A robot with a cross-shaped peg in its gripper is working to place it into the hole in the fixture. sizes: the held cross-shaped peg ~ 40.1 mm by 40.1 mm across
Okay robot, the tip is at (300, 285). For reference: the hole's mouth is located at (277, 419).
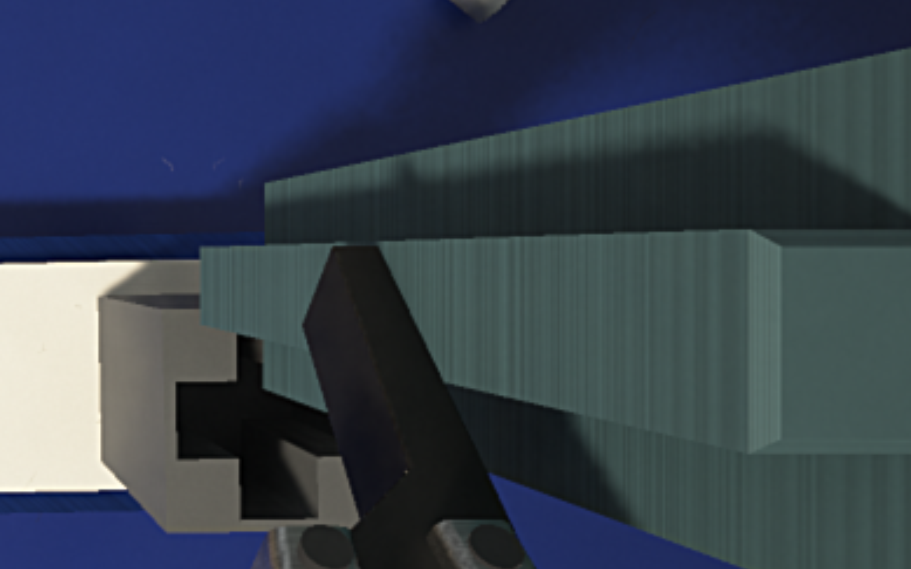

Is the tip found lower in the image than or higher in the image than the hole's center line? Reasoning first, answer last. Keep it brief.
Tip at (300, 285), hole at (277, 419)
Gap along the axis ≈ 6.7 mm
Pushed straight in, it lands at (288, 285)
Its miss has a component of 132.7 px up in the image
Scale that way ≈ 4.93 px/mm
Offset = 132.7 / 4.93 = 26.9 mm
Answer: higher
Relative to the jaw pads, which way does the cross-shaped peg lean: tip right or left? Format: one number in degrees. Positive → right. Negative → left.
1
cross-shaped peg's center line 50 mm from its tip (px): (421, 294)
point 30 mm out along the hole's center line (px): (335, 445)
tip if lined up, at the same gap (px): (288, 424)
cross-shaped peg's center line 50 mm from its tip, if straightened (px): (421, 294)
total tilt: 0 degrees
